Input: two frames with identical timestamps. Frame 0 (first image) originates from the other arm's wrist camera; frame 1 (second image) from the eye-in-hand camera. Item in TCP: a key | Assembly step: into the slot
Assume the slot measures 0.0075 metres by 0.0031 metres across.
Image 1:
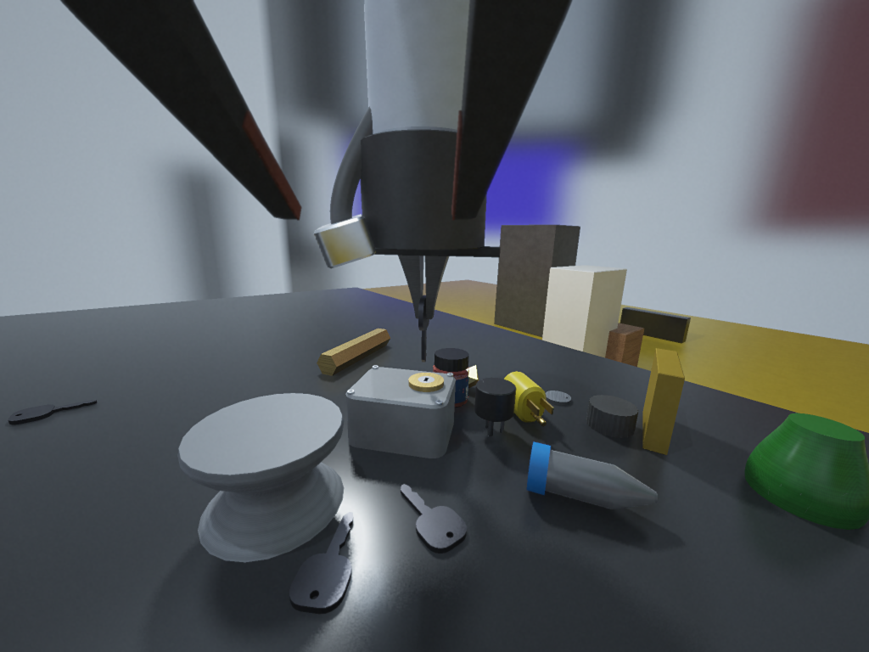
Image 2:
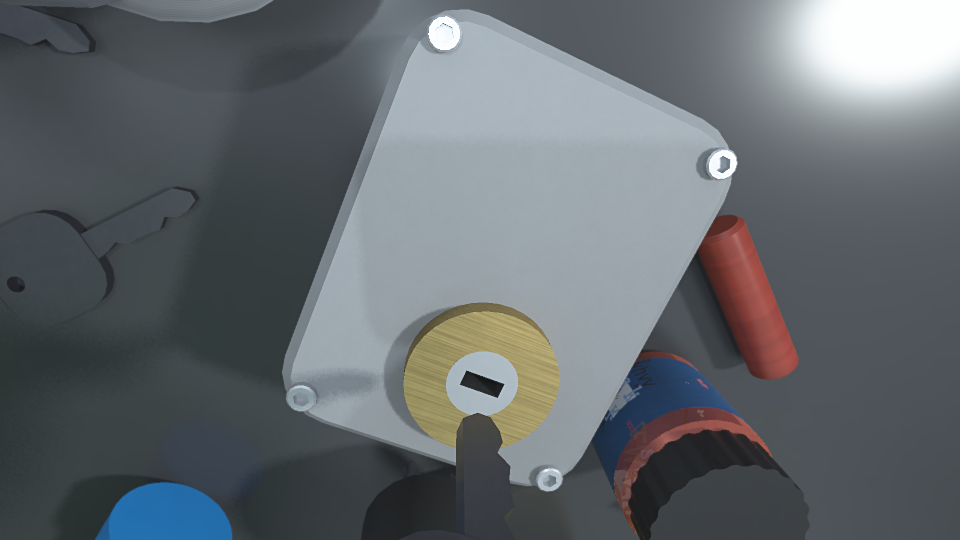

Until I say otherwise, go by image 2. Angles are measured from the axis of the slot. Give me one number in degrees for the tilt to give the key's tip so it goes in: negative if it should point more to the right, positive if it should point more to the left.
+3°
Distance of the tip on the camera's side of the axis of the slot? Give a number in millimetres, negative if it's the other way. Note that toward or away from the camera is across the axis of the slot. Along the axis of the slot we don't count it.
2.7
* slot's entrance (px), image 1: (426, 379)
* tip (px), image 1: (423, 361)
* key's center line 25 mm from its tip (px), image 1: (424, 331)
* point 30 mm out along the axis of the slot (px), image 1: (426, 343)
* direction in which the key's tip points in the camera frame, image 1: [-0.02, 0.95, 0.31]
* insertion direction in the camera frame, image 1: [-0.02, 0.97, 0.26]
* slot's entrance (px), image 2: (482, 384)
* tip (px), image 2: (480, 421)
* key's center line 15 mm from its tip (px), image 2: (485, 485)
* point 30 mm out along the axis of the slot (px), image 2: (502, 497)
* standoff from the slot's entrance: 15.9 mm
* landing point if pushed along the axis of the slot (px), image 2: (473, 372)
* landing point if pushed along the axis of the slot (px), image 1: (423, 380)
